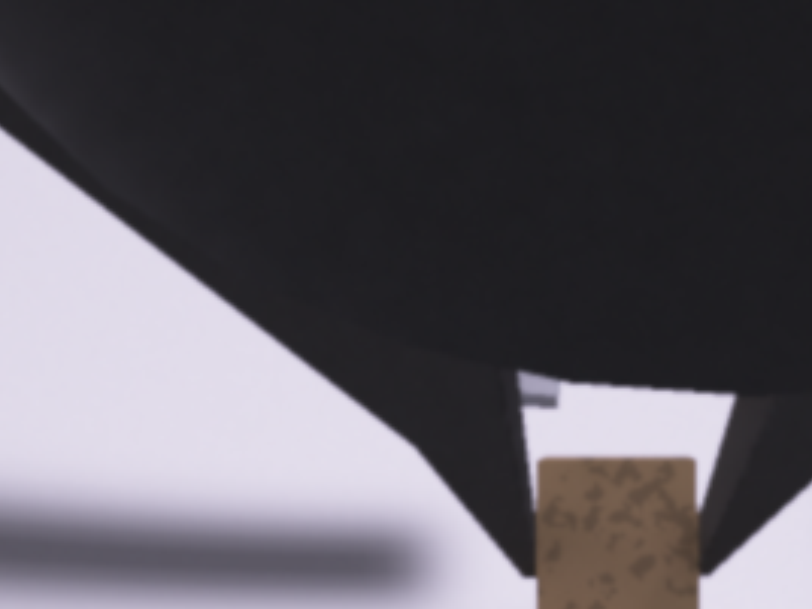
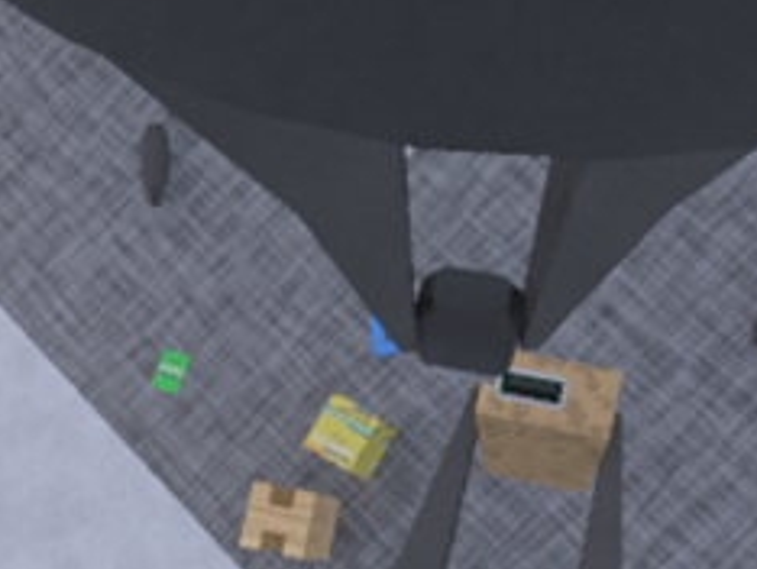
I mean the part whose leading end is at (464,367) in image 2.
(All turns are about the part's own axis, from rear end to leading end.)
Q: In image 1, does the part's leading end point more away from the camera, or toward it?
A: toward
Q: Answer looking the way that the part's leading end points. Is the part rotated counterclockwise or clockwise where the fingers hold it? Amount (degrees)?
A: 12.2 deg clockwise
